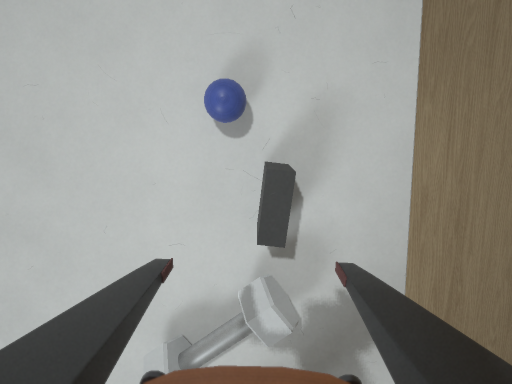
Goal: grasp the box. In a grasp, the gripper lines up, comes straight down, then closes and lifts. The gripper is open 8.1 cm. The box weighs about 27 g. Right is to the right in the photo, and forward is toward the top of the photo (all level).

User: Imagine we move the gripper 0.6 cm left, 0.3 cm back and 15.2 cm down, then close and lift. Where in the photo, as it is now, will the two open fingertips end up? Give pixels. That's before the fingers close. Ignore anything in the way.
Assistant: (211, 197) and (288, 199)

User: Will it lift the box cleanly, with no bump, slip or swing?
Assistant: Yes
